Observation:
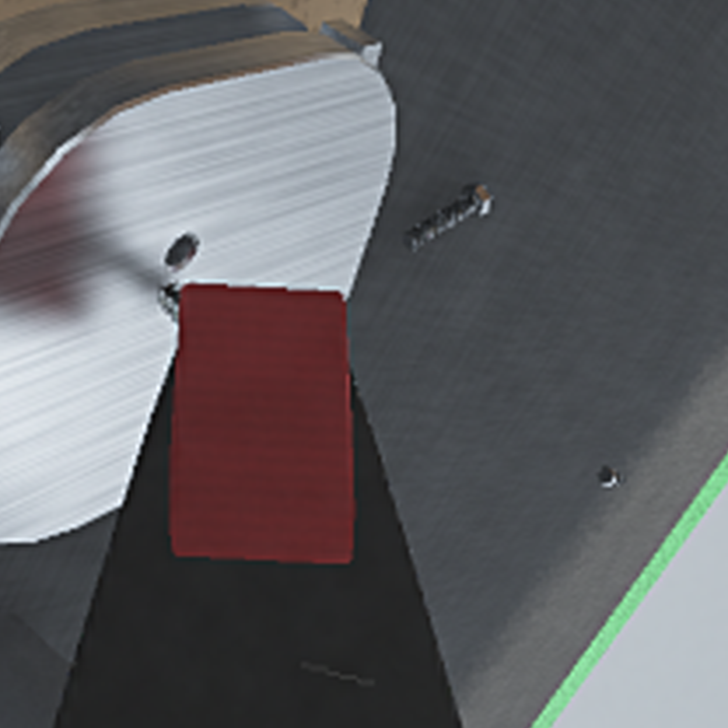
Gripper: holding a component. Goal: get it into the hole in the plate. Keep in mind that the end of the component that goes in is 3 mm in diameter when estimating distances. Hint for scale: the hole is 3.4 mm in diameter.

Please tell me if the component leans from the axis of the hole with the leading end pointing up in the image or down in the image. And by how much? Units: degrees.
Can't tell exactly from this view: somewhere between 31° up and 1° up. I'd look again from closer, or from another side.
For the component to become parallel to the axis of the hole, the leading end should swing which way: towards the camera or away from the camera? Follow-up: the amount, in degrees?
Can't tell exactly from this view: probably between 20° towards and 10° away. I'd look again from closer, or from another side.
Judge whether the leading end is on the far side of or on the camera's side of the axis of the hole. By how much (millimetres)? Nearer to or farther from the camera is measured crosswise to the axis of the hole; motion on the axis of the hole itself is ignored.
2.0 mm to the far side
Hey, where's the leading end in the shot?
(169, 294)
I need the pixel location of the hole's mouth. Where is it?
(181, 252)
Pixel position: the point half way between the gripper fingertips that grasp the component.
(256, 350)
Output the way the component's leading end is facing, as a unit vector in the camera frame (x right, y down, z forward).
[-0.57, -0.61, 0.56]
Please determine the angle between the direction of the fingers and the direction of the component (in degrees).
36
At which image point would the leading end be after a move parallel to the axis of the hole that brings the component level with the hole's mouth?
(166, 292)
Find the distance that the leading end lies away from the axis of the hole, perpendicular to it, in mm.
4.3
